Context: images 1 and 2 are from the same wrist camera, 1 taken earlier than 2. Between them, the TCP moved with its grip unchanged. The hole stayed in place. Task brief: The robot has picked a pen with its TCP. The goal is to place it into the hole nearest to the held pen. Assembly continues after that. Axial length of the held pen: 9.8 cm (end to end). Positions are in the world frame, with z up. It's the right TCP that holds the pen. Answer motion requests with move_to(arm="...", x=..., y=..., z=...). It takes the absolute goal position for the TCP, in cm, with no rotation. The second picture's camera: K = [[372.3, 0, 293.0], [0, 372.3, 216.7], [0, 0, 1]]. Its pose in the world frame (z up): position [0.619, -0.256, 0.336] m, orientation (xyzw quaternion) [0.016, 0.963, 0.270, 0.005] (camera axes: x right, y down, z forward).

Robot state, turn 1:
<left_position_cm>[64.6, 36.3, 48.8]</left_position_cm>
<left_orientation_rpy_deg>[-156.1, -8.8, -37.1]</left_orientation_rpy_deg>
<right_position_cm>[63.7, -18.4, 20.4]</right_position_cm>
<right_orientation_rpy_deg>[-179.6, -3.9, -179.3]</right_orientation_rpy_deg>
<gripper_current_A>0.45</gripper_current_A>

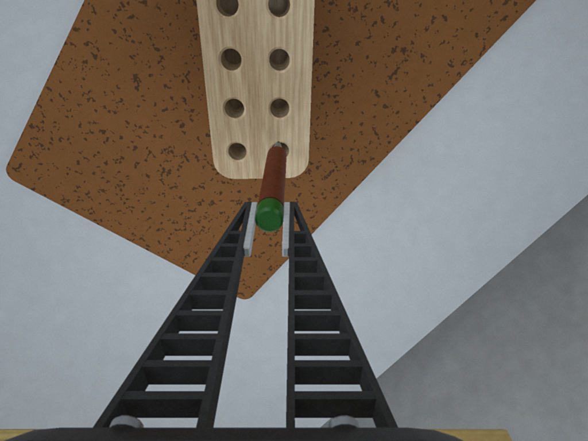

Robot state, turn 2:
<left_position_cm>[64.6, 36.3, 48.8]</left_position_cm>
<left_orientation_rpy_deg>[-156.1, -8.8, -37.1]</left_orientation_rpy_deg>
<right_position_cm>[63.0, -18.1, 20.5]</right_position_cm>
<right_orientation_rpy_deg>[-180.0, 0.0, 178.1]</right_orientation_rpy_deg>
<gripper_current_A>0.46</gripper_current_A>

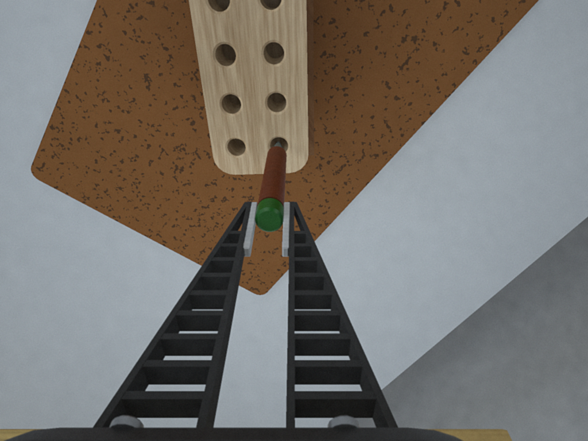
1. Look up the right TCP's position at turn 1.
[63.7, -18.4, 20.4]
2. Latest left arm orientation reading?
[-156.1, -8.8, -37.1]
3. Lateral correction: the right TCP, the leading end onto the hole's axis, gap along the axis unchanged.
move_to(arm="right", x=63.0, y=-17.7, z=20.5)
